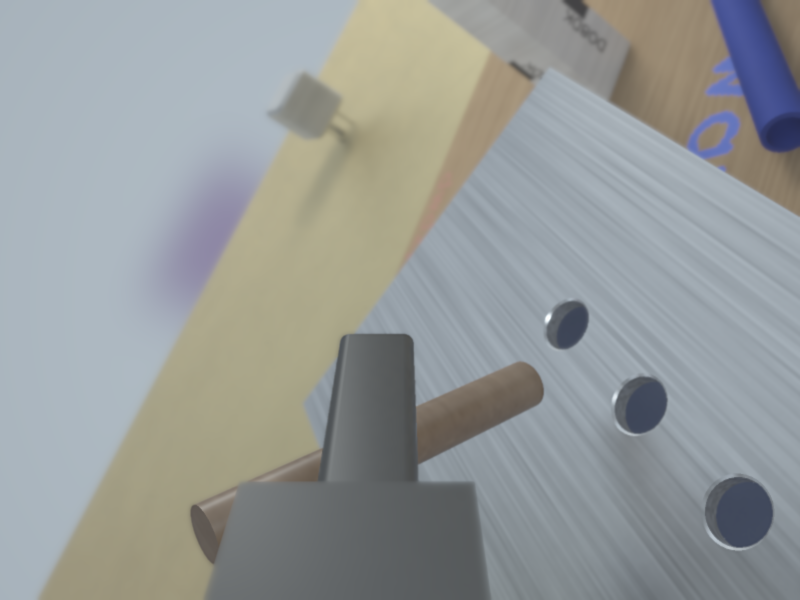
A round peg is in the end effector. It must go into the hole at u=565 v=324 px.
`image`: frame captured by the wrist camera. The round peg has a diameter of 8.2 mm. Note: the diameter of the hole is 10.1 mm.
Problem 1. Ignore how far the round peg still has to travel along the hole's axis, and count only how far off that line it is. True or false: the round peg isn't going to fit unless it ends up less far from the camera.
False
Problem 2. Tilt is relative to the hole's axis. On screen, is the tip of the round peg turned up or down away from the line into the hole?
up
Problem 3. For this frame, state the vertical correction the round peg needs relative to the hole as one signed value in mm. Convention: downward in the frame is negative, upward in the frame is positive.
+13 mm
